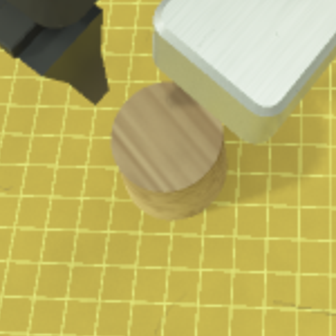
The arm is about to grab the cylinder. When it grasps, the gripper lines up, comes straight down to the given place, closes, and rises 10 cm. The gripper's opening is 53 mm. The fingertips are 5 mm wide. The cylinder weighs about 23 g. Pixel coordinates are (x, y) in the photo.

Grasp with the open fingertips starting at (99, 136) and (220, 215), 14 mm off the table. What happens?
It's held firmly, and lifts cleanly.
